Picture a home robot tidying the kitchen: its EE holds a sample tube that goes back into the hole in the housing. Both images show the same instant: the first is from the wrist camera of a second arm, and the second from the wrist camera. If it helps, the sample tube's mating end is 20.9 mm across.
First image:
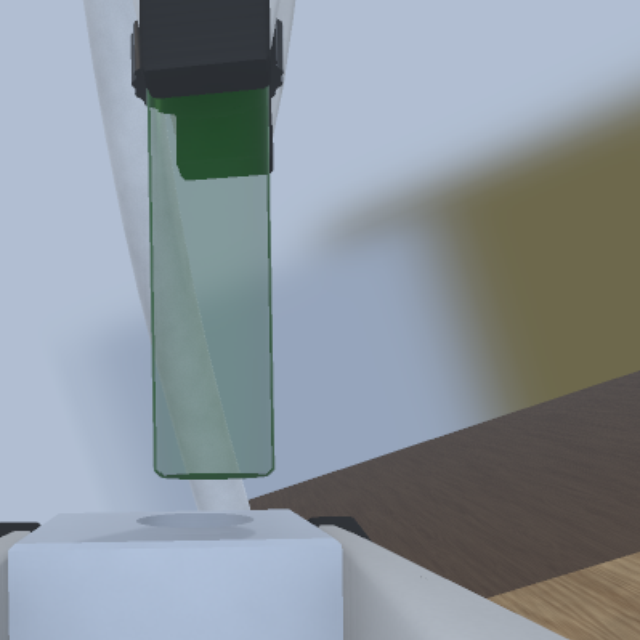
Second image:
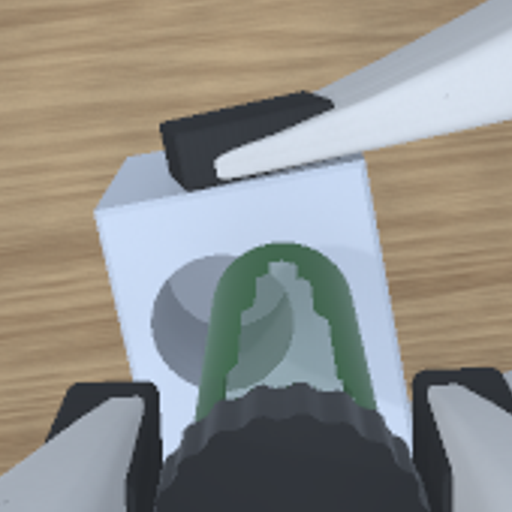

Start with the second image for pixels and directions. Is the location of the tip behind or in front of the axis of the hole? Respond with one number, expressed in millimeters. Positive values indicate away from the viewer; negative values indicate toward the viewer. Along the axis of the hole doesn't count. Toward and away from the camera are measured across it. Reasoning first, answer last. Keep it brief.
The second image: tip at (282,309), hole at (222,323)
The first image: tip at (214,475), hole at (194,519)
Let g be the gap along the axis, d the offset away from the second image's camera, and s the offset to the right in the second image
s ≈ 9.0 mm
In the second image it looks -3.2 mm out along the axis: 0.3 g + 0.95 d - 0.07 s = -3.2
In the first image it looks 7.5 mm out along the axis: 0.99 g + 0.03 d - 0.12 s = 7.5
Solving: g = 8.8 mm, d = -5.5 mm
=> -5.5
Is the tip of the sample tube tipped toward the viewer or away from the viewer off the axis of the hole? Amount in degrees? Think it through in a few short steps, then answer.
Tip at (282,309)
50 mm back along its center line: (287,438)
If it were straight, that would be at (287,438)
The difference has a component of 0.0 px toward the viewer
At about 8.47 px/mm, that's 0.0 / 8.47 = 0.0 mm
Its tail end leans asin(0.0 / 50) = 0° that way
=> 0°
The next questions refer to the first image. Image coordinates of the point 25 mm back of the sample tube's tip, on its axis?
(211,331)
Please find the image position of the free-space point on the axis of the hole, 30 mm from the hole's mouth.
(192,360)
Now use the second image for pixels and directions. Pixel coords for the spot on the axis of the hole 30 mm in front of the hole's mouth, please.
(214,391)
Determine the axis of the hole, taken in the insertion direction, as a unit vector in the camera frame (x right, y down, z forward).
[-0.02, -0.24, 0.97]
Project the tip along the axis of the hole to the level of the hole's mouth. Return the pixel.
(282,292)
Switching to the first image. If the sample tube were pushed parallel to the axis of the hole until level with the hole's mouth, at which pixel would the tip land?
(214,526)
